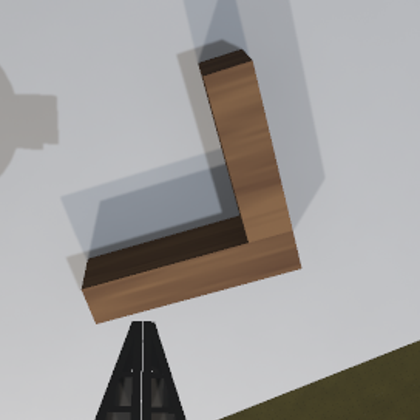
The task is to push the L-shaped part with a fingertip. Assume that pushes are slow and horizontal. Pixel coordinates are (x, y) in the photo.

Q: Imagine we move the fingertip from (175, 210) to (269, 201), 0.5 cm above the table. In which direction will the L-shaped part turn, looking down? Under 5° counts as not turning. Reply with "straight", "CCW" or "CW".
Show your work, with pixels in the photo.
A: In the photo, it goes mostly right.
The center of mass is at (212, 215). Projected to the push's height, it's at (210, 207).
The push's line passes through the center of mass.
Pushing right, through the center of mass, slides it with almost no turn.
Answer: straight
